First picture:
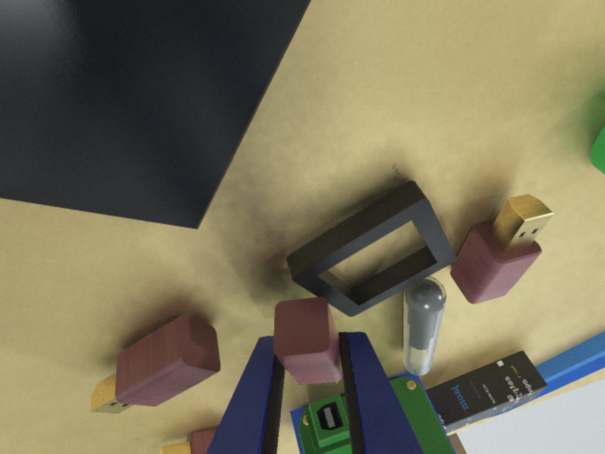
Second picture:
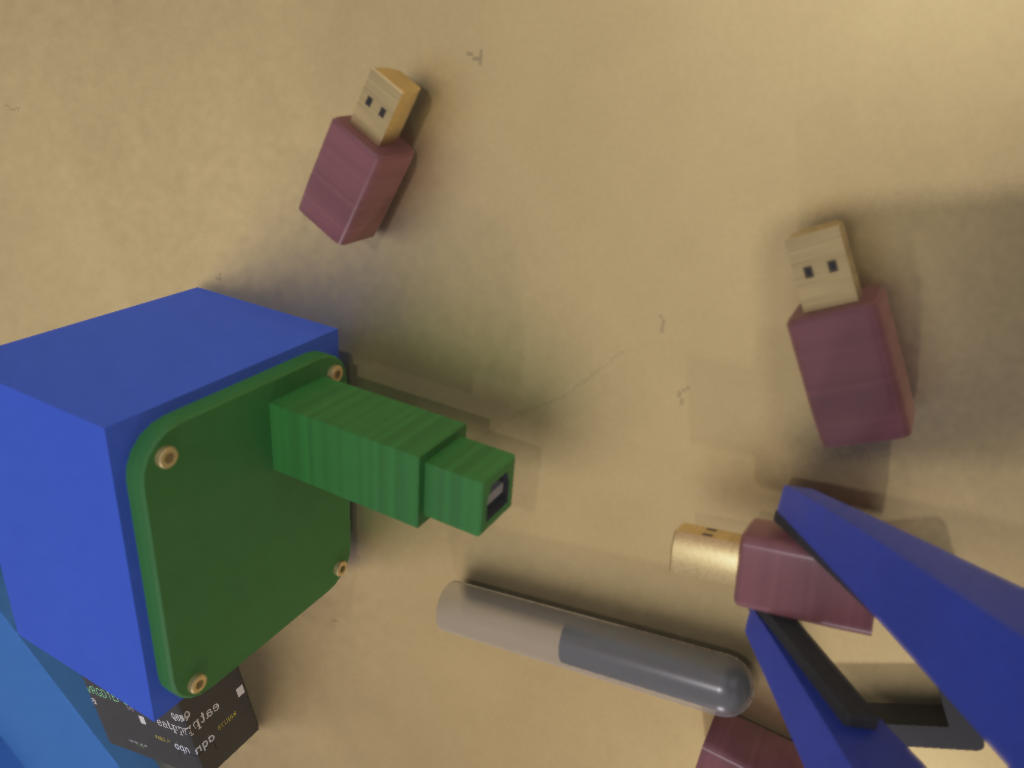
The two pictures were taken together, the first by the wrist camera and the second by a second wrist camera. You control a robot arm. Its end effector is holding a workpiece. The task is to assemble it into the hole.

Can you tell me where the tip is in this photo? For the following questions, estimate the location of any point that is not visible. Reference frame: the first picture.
[324, 371]
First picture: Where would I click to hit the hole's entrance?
[329, 416]
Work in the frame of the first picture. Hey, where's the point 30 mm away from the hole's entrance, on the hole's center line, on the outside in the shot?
[329, 393]
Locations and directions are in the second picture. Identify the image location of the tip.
[676, 545]
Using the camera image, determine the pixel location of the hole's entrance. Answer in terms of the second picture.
[498, 495]
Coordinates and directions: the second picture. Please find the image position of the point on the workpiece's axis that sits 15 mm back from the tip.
[761, 563]
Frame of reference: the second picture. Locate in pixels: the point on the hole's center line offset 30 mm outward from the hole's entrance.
[642, 548]
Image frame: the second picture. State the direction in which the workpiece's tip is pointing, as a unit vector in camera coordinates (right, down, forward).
[-0.89, -0.12, 0.44]
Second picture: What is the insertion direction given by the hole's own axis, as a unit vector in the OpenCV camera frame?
[-0.87, -0.26, 0.41]
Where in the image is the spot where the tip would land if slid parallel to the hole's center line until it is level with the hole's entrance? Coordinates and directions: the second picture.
[510, 485]
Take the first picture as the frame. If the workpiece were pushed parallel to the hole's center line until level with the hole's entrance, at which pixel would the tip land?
[325, 402]
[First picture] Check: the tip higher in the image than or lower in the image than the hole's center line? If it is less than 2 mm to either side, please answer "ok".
Higher
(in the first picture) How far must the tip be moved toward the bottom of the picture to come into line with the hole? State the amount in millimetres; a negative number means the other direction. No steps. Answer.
5.0
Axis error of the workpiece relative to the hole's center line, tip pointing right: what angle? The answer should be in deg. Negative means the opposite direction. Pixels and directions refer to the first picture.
8
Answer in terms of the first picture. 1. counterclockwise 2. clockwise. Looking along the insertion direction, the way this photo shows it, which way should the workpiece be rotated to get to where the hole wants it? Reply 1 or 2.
1
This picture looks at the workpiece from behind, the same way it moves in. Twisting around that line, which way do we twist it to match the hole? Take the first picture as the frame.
Counterclockwise.
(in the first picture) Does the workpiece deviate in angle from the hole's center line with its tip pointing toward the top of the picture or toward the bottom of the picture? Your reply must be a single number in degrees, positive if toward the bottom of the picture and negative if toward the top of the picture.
0
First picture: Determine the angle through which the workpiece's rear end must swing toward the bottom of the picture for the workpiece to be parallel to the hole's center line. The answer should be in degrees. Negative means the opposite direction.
0
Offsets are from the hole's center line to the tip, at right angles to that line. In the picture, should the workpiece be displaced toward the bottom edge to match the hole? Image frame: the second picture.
Yes
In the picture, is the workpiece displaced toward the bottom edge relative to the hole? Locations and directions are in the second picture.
No
